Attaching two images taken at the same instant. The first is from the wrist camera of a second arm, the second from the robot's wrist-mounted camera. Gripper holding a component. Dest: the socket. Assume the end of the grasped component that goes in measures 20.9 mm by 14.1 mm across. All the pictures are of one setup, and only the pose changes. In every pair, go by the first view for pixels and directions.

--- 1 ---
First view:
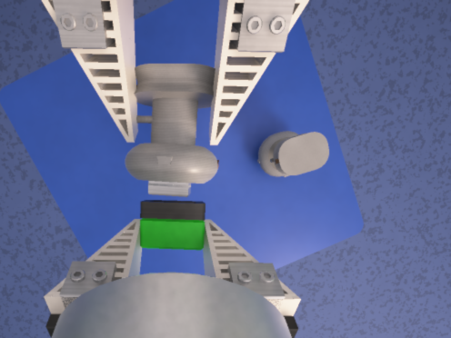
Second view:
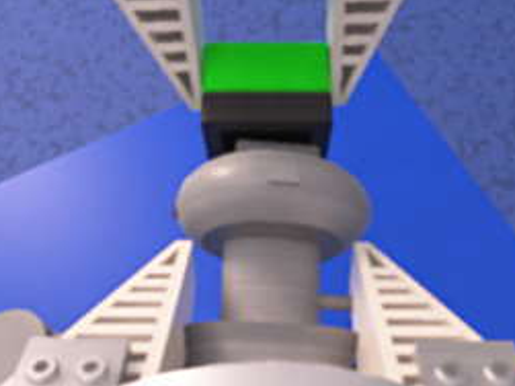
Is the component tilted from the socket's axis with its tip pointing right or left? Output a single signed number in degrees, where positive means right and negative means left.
-2
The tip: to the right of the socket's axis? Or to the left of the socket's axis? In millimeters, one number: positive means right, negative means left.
-2.2
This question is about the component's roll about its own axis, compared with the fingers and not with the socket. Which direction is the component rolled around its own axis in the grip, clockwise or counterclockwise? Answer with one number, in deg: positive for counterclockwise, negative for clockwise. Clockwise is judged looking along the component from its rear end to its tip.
-6

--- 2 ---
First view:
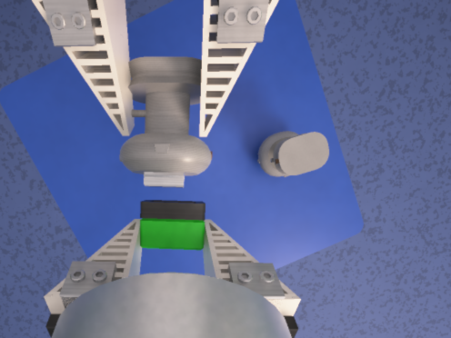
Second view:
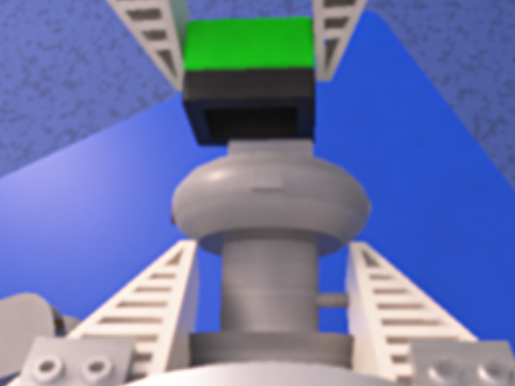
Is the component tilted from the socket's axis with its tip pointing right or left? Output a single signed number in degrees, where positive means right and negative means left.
0
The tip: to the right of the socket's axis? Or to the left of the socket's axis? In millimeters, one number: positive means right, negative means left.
-5.0
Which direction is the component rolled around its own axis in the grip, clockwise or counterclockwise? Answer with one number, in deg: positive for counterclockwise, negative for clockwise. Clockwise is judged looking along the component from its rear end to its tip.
2

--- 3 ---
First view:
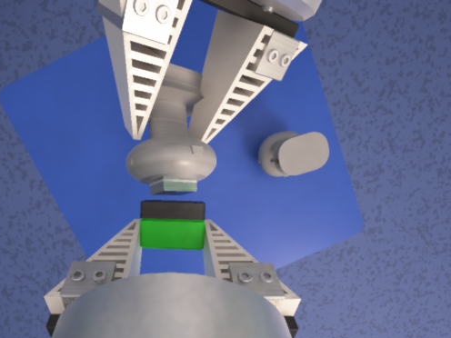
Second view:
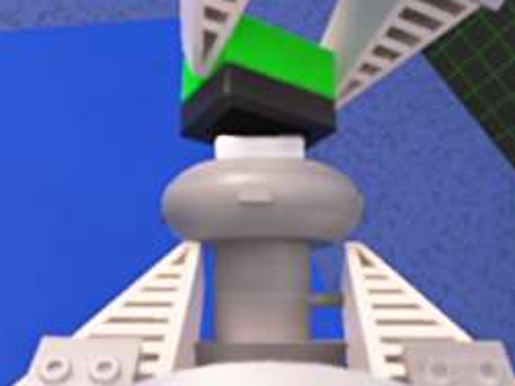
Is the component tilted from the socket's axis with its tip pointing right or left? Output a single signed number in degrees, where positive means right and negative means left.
6
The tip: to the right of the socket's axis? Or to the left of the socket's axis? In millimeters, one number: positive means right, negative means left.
0.0
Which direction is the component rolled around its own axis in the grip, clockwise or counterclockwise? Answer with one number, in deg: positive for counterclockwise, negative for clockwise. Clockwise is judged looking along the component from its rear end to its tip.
3

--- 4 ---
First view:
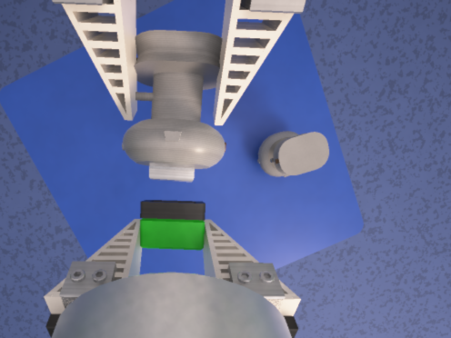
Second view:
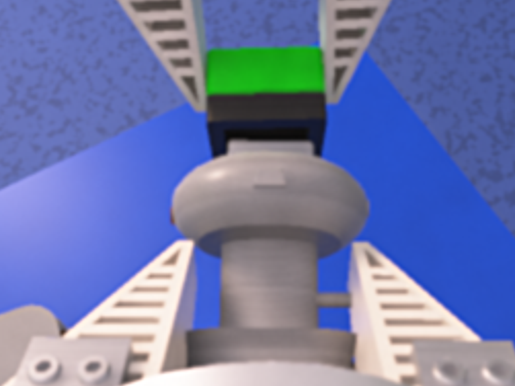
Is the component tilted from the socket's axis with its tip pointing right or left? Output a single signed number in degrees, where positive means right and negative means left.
-2
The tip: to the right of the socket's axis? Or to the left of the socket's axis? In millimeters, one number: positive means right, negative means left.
-1.3
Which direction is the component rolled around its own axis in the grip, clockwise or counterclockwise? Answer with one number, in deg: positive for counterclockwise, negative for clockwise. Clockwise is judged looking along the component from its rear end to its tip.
0

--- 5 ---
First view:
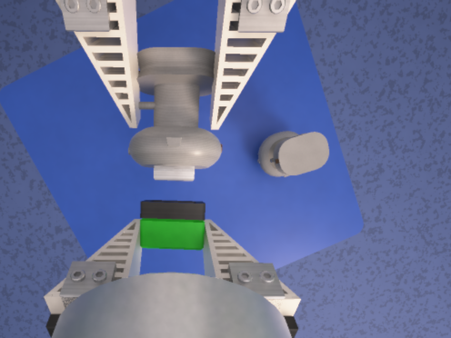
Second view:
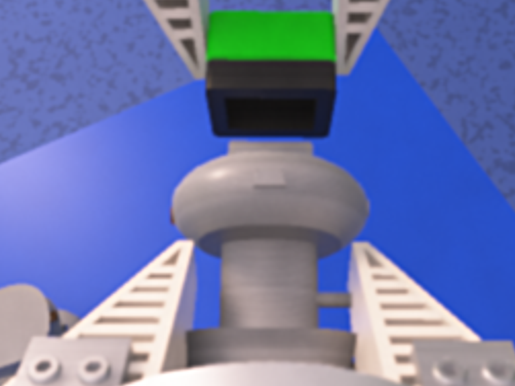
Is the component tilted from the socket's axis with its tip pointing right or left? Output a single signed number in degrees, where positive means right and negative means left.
0
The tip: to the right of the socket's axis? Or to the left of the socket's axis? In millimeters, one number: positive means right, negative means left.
0.0
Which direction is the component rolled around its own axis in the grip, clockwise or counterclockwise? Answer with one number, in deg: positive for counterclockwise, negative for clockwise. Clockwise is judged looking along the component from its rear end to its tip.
0
